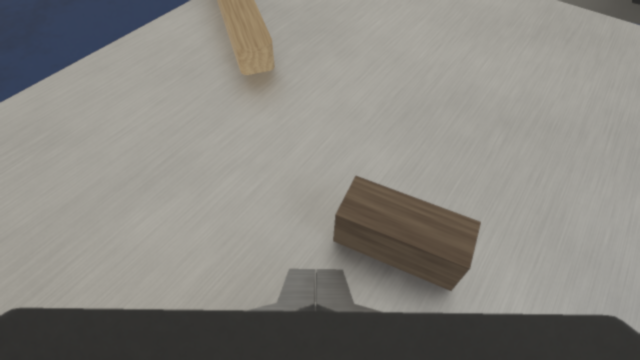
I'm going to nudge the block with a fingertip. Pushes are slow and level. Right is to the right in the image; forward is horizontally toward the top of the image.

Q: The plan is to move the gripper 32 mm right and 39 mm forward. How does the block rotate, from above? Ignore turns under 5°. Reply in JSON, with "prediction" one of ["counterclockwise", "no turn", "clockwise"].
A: {"prediction": "clockwise"}

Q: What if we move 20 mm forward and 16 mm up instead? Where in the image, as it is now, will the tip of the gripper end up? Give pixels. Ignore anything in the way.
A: (316, 216)

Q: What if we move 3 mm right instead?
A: (325, 287)
